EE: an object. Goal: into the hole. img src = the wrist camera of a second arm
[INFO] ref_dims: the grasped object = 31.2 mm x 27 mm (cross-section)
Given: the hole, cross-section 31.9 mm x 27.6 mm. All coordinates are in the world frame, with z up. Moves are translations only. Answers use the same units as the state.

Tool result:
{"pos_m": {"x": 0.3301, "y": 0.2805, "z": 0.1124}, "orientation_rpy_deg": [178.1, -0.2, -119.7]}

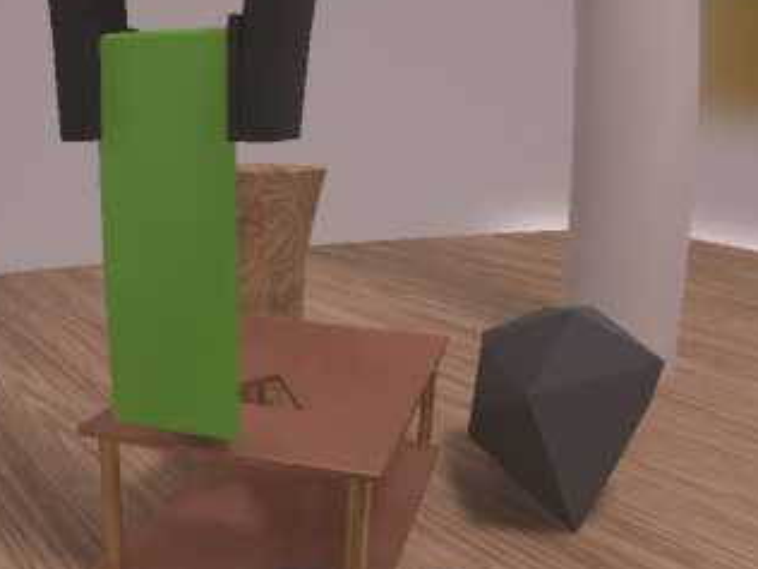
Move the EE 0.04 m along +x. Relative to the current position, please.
{"x": 0.0400, "y": 0.0000, "z": 0.0000}
